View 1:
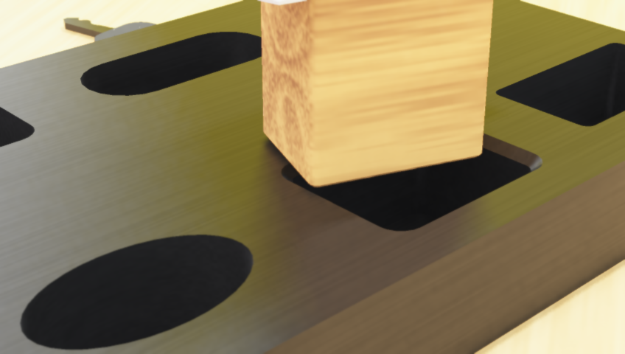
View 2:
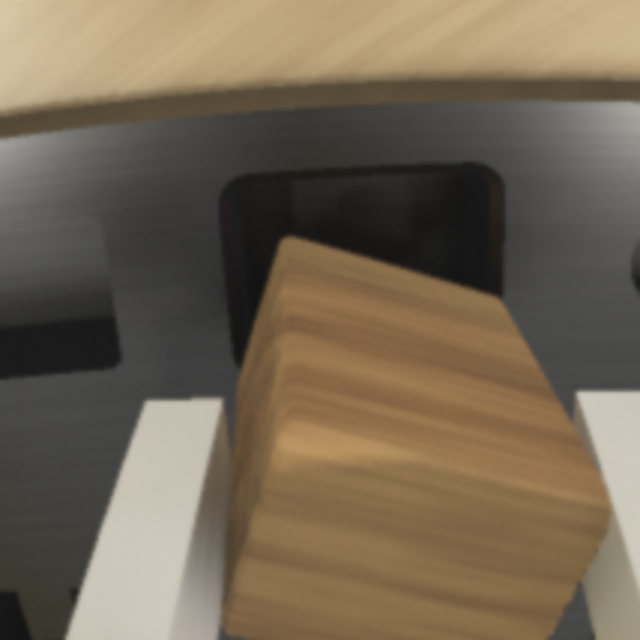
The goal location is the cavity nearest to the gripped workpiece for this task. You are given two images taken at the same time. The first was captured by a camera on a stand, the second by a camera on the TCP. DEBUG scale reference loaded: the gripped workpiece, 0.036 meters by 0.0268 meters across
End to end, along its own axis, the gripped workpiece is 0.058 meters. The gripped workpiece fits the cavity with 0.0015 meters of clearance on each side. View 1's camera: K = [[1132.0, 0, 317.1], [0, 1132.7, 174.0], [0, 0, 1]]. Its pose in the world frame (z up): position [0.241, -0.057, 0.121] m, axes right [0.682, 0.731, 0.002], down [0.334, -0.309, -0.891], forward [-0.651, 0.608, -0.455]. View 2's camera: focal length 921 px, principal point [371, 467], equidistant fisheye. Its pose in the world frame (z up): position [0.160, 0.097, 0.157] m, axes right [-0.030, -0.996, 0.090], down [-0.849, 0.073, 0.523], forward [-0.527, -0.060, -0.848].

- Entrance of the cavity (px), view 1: [413, 166]
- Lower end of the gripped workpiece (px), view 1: [370, 144]
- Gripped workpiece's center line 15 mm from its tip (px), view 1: [372, 73]
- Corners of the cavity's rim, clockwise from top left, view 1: [284, 171], [423, 114], [538, 160], [399, 229]
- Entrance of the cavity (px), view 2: [365, 273]
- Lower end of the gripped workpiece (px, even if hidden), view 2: [368, 343]
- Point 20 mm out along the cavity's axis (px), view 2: [378, 324]
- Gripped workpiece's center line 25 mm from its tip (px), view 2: [385, 419]
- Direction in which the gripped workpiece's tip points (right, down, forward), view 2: [-0.09, -0.52, 0.85]
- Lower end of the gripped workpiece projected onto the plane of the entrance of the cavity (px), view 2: [368, 341]
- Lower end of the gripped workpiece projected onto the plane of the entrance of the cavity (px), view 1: [370, 147]
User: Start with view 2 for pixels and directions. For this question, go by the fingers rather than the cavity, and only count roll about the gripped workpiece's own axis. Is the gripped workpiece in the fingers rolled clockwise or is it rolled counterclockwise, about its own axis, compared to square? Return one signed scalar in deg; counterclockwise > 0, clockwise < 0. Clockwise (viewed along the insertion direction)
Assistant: -20
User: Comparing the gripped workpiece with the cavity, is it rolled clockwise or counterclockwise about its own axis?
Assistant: Clockwise
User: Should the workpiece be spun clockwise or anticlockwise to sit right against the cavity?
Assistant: anticlockwise
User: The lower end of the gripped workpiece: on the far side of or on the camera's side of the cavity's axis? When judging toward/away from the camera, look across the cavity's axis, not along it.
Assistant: Far side
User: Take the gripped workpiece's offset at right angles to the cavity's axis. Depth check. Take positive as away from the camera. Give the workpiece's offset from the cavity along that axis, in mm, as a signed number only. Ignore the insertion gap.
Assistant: +11.2
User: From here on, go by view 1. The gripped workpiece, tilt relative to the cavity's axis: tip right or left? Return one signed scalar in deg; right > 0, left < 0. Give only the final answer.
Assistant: 0
